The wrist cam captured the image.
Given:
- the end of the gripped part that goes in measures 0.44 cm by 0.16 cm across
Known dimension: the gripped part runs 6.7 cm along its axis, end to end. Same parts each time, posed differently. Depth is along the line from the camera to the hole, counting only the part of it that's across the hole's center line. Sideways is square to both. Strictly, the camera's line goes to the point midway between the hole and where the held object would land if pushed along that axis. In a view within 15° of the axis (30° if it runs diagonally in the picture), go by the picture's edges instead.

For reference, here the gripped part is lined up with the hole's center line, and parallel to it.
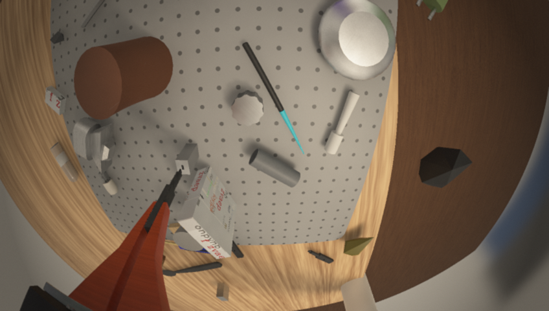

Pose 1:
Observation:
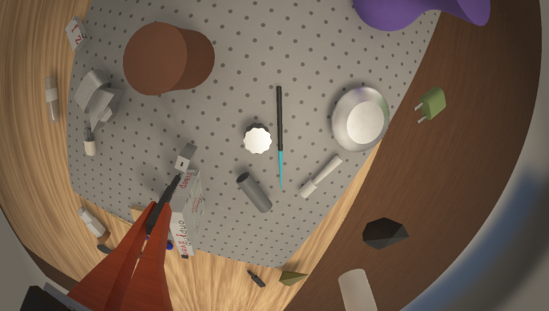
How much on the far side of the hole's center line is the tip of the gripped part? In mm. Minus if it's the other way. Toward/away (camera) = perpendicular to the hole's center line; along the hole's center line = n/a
0

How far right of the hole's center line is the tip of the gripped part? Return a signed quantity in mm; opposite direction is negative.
3
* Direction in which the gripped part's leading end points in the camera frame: [-0.10, -0.42, 0.90]

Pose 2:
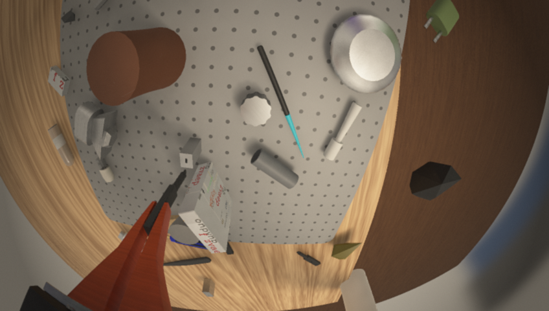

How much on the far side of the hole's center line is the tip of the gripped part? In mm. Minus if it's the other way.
2

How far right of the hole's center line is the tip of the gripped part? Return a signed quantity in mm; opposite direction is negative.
4
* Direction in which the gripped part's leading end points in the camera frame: [0.02, -0.50, 0.87]

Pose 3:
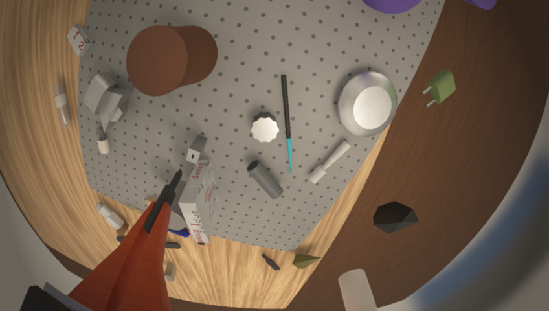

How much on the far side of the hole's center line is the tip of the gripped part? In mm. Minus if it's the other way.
-1

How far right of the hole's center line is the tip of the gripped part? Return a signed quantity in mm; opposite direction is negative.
-3
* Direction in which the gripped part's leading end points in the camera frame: [-0.06, -0.51, 0.86]

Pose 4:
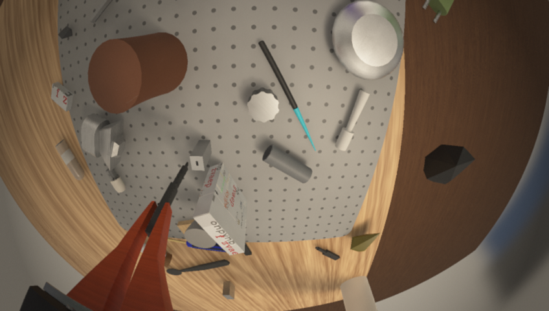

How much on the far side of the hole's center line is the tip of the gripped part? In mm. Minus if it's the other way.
-3

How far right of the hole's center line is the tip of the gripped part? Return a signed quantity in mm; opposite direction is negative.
-7
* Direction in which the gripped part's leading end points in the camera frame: [0.12, -0.66, 0.74]

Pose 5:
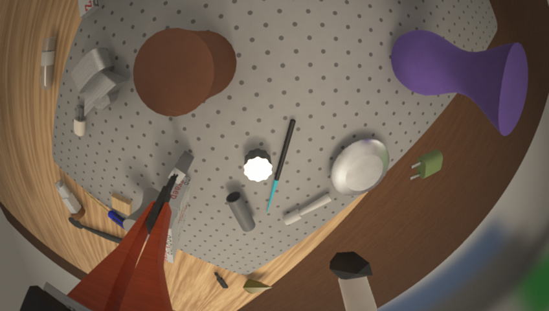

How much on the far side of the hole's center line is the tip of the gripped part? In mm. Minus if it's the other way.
-2

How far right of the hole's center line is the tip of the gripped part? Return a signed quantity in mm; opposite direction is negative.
-2
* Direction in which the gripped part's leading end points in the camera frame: [-0.19, -0.40, 0.90]

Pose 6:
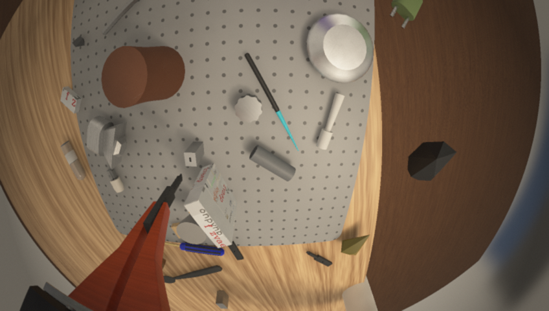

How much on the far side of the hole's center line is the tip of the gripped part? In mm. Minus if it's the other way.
2

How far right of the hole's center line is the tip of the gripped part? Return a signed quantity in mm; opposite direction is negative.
2
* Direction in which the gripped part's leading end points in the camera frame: [-0.07, -0.40, 0.91]

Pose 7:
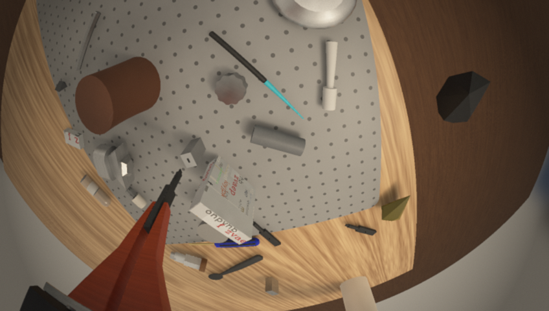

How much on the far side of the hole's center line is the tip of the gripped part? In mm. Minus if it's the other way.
-1

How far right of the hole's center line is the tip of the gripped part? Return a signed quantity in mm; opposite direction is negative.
-1
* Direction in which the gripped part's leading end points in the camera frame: [-0.06, -0.51, 0.86]
